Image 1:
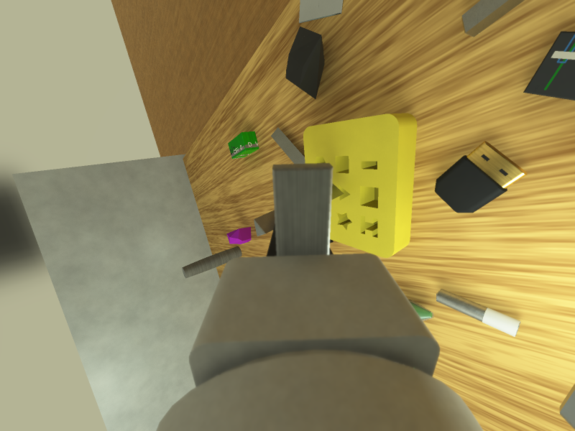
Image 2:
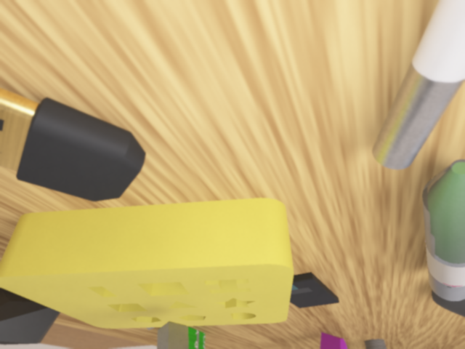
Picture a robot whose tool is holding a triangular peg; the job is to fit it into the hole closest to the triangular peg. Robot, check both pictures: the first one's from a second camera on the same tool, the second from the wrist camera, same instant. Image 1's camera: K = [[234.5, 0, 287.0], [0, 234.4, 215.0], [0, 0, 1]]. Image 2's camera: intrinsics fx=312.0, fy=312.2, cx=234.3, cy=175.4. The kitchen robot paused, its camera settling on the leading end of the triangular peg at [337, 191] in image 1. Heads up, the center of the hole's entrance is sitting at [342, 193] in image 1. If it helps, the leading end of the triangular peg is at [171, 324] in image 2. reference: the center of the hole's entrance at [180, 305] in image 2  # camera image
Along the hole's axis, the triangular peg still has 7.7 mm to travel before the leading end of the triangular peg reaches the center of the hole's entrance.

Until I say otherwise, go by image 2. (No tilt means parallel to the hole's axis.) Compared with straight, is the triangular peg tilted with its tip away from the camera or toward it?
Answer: It's tilted with its tip away from the camera.
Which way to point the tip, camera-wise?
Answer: Toward the camera.
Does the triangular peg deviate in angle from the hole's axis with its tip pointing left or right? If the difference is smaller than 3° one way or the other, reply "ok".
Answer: Left
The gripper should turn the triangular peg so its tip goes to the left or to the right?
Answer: So the tip goes to the right.
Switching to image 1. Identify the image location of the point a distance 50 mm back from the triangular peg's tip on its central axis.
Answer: [292, 213]
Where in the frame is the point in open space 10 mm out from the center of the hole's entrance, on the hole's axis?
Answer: [335, 196]
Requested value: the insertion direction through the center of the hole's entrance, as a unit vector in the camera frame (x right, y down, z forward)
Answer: [0.78, -0.26, 0.56]
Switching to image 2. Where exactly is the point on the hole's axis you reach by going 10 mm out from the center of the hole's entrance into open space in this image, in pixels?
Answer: [178, 330]
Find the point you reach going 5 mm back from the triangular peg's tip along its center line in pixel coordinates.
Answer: [171, 337]
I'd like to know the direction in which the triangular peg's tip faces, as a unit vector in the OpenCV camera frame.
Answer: [-0.11, -0.78, 0.61]
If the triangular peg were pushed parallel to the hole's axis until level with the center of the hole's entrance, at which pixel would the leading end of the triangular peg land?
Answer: [173, 305]
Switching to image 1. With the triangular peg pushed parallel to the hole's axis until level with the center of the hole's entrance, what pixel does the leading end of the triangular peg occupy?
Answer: [343, 189]
